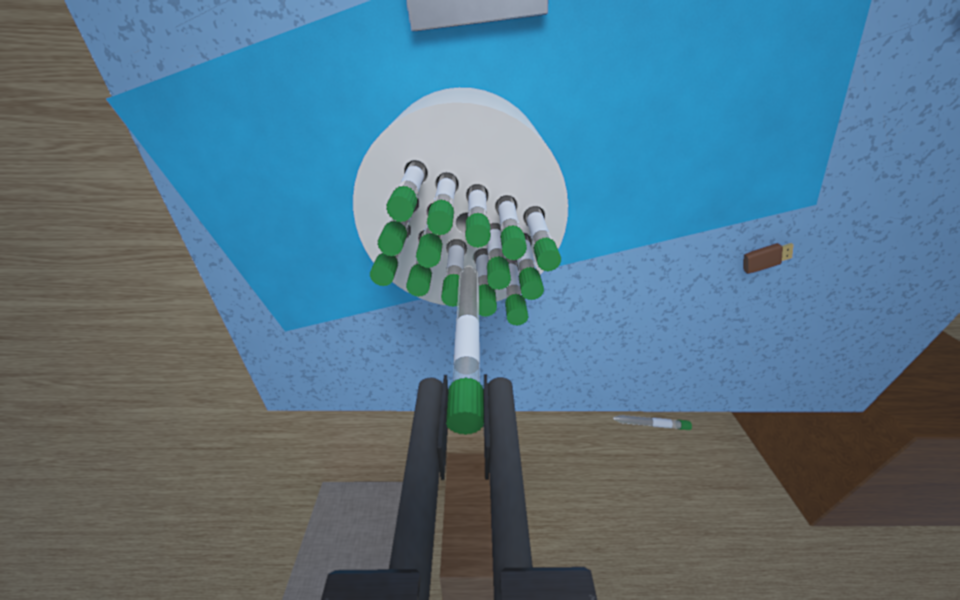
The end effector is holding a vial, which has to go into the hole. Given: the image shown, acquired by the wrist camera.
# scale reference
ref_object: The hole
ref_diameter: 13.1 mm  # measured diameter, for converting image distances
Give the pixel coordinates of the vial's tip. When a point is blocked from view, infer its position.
[469, 266]
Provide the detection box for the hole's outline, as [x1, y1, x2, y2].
[455, 212, 477, 233]
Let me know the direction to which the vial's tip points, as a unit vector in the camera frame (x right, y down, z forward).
[-0.01, -0.58, 0.81]
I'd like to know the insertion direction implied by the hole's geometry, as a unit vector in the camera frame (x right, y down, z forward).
[-0.01, -0.58, 0.82]
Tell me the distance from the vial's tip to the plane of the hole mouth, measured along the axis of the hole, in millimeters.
38.0 mm
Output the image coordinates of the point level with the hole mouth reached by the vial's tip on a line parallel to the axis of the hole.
[469, 234]
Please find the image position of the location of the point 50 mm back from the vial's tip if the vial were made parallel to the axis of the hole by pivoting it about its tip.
[467, 327]
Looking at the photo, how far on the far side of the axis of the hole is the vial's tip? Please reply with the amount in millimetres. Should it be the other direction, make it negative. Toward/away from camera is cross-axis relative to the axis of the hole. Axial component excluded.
7.4
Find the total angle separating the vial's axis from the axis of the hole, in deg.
0°
